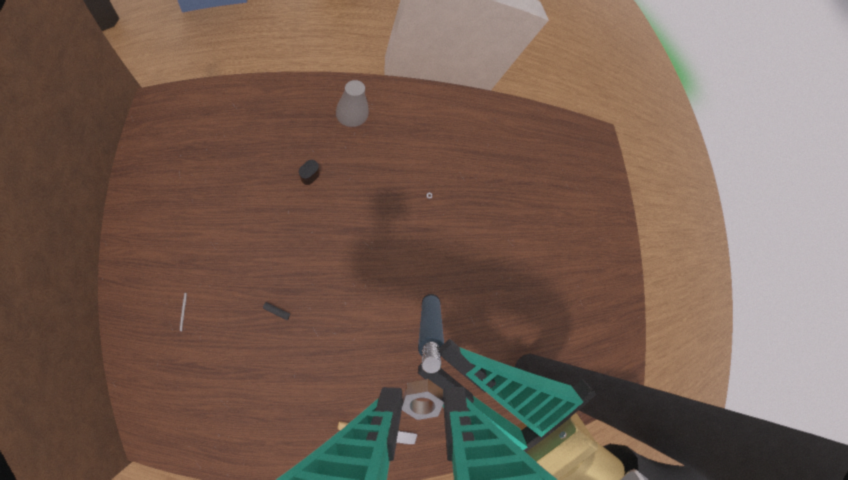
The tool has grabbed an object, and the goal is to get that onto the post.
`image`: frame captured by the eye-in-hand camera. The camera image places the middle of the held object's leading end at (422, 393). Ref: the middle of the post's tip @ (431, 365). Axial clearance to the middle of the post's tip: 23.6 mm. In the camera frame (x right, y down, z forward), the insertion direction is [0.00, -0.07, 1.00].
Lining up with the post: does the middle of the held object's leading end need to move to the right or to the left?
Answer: Right
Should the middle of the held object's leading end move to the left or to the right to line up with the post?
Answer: Right
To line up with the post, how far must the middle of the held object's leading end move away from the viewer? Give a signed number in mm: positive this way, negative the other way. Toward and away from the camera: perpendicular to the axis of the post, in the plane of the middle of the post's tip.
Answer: -1.4
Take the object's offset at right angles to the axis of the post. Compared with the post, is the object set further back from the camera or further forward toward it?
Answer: Further back
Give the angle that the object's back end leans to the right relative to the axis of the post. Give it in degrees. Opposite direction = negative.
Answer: 0
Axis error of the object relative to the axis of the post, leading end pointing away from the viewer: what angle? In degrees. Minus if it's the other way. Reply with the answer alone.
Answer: -8
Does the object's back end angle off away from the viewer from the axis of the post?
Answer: Yes
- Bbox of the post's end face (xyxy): [422, 357, 440, 373]
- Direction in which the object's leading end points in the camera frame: [0.00, -0.21, 0.98]
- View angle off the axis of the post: 30°
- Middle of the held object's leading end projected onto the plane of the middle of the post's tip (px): (423, 367)
